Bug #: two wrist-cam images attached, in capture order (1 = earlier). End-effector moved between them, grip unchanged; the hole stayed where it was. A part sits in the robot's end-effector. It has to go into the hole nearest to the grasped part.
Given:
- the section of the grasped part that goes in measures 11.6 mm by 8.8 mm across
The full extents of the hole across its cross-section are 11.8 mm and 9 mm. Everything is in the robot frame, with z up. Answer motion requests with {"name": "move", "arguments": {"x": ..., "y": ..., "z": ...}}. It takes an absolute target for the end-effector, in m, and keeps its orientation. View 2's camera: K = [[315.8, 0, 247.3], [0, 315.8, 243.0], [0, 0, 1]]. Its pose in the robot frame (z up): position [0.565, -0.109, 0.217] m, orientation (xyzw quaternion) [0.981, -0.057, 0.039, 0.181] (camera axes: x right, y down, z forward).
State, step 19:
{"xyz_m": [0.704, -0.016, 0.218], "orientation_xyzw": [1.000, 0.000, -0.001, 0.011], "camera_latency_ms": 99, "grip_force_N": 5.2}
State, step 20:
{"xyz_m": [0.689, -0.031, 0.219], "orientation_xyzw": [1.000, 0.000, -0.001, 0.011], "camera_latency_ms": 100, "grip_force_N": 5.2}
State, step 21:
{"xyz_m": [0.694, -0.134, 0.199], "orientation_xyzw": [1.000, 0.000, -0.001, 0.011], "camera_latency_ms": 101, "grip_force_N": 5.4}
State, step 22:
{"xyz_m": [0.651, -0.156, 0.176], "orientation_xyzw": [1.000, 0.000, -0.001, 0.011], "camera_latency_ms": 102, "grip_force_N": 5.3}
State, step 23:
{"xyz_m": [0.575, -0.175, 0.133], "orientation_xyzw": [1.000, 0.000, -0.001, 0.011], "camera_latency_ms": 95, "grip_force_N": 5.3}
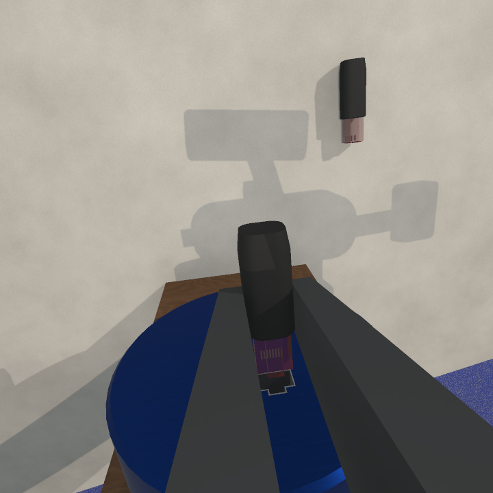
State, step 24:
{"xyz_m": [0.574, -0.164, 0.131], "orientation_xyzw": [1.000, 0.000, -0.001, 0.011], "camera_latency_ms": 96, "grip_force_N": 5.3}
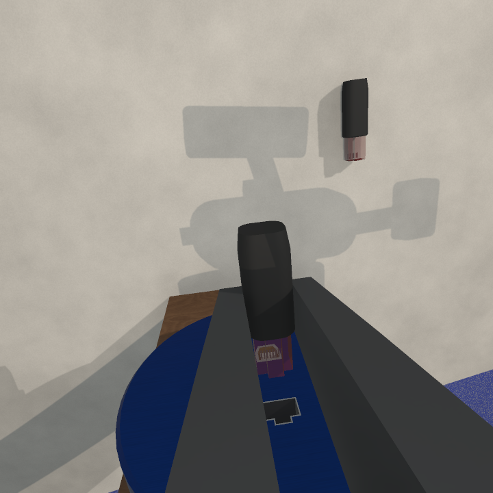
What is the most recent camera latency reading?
96 ms
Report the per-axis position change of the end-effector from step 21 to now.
[-0.120, -0.030, -0.068]
